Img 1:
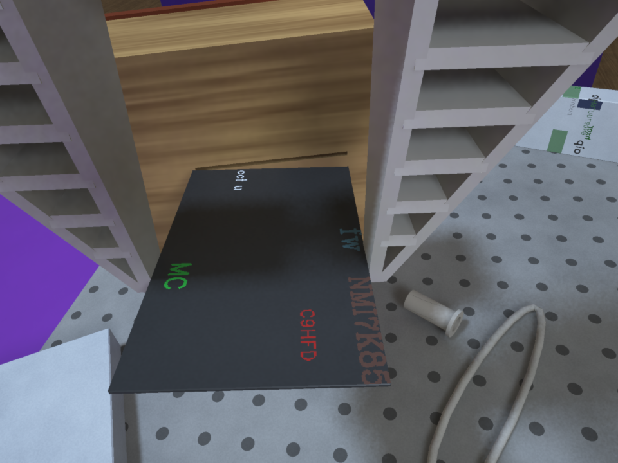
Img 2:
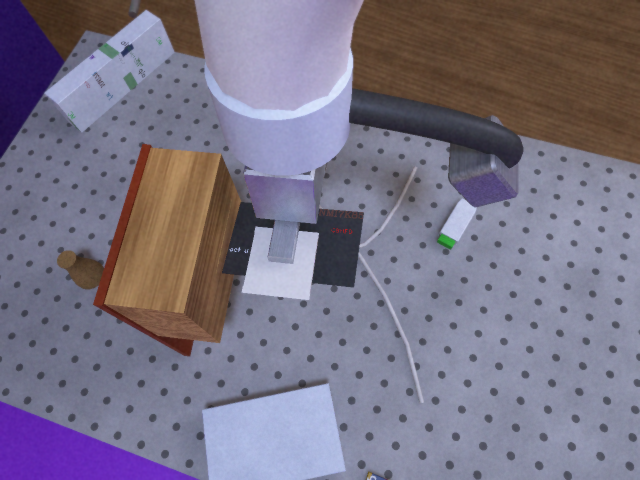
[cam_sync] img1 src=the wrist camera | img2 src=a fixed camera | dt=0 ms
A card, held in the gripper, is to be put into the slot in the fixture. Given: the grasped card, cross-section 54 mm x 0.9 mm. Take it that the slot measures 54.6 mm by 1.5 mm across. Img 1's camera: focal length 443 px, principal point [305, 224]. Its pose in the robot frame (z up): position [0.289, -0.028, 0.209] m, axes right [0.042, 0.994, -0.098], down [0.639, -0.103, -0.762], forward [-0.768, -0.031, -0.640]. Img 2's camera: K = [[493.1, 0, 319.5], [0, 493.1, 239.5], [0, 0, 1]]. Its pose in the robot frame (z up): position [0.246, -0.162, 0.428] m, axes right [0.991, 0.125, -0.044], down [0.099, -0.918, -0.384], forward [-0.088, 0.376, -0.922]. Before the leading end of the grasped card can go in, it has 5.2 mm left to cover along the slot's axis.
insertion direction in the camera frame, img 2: [-0.99, -0.10, 0.09]
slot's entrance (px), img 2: [224, 235]
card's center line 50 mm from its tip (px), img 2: [304, 243]
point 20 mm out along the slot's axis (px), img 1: [269, 194]

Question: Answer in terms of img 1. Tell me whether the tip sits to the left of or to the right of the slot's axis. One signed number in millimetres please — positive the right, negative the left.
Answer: 0.0
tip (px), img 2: [231, 236]
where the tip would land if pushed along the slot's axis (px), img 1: [270, 161]
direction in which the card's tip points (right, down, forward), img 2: [-0.98, -0.09, 0.16]
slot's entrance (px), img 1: [271, 161]
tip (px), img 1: [270, 169]

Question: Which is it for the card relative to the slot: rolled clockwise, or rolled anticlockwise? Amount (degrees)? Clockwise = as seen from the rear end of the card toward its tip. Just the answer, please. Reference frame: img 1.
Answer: clockwise, 5 degrees

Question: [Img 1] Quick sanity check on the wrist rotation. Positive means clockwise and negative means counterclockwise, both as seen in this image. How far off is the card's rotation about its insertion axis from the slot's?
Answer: 5°

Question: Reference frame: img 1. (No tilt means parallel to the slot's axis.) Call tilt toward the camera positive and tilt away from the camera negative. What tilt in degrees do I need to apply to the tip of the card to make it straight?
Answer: +3°
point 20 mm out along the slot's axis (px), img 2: [253, 238]
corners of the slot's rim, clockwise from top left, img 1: [197, 167], [344, 151], [345, 155], [198, 171]
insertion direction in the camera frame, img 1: [-0.04, -0.64, 0.77]
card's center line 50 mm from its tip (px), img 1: [261, 264]

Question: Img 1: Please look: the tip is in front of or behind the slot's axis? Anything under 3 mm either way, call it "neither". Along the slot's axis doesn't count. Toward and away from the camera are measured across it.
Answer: neither
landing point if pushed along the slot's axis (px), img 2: [223, 235]
